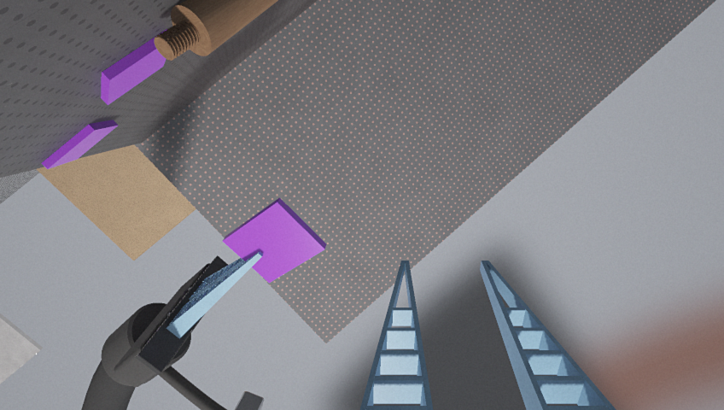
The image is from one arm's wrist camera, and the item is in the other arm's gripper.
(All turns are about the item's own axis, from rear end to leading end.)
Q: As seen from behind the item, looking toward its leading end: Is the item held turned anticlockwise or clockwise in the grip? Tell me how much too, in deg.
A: 5 degrees clockwise

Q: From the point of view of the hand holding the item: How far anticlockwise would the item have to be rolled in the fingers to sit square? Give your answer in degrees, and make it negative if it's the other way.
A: +5

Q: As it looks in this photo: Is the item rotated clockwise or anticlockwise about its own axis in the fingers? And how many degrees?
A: 5 degrees anticlockwise
